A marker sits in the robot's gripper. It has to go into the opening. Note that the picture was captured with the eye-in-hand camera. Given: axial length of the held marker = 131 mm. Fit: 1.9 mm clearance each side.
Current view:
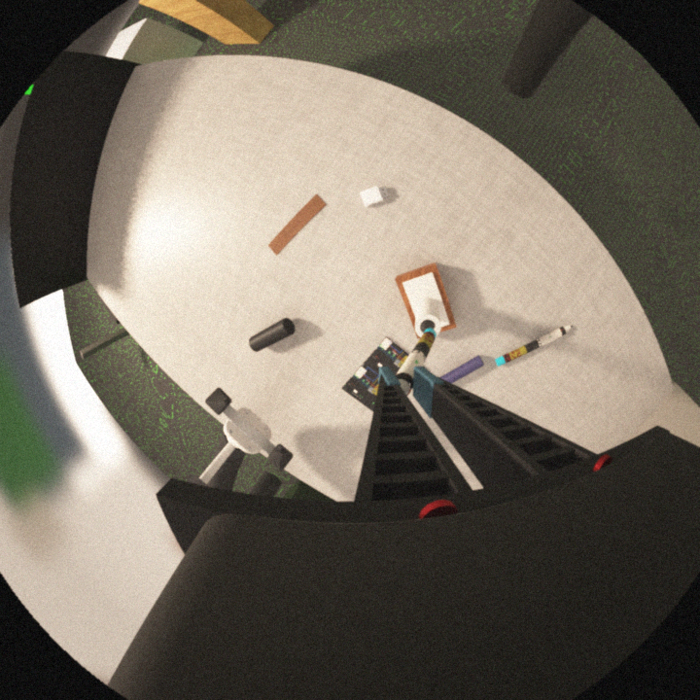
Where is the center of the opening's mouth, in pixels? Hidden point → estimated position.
(427, 327)
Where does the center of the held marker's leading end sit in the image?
(430, 334)
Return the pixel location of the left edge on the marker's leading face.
(425, 333)
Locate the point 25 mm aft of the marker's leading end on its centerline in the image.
(426, 341)
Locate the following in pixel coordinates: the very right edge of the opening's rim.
(435, 327)
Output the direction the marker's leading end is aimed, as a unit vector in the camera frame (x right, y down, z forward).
[0.42, -0.31, 0.85]
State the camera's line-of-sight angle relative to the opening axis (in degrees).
20
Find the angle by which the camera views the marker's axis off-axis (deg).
17
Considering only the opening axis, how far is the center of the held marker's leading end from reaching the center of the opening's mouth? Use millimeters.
Can't tell exactly from this far: about 0 to 22 mm. A closer look would help.
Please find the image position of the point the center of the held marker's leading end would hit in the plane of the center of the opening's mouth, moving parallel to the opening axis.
(430, 331)
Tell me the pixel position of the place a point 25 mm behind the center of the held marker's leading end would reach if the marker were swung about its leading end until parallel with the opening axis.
(430, 344)
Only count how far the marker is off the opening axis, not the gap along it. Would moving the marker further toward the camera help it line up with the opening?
Yes
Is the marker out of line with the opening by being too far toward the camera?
No
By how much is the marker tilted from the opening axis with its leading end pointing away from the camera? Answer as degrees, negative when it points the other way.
6
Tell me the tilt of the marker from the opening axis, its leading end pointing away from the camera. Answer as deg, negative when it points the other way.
6
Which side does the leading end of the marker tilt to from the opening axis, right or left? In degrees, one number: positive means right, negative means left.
8
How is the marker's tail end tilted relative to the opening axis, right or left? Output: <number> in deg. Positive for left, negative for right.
8
